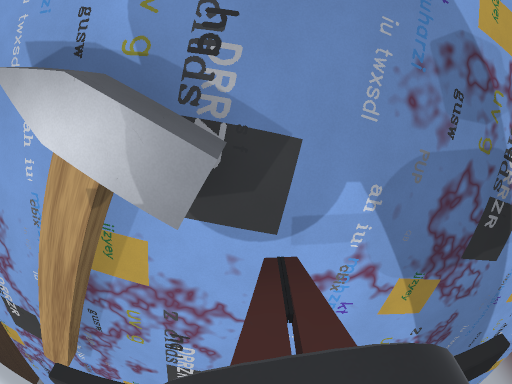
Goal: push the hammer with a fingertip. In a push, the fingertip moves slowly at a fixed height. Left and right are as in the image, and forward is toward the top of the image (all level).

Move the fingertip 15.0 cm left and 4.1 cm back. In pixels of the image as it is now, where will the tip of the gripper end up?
(44, 295)

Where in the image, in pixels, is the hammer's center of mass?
(94, 154)

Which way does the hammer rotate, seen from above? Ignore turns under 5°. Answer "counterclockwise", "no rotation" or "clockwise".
clockwise

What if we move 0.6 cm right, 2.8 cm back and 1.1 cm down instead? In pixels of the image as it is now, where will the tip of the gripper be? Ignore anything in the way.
(286, 289)
